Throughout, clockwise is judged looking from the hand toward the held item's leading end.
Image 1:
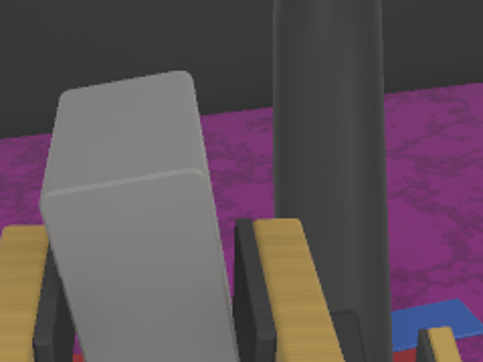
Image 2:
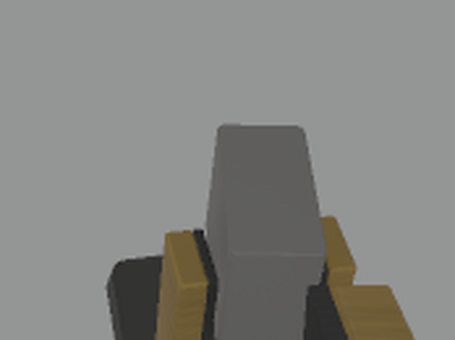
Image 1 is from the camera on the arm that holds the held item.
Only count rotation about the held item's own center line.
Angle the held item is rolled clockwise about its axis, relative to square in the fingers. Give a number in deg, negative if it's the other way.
-9
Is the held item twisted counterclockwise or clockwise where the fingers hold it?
Counterclockwise
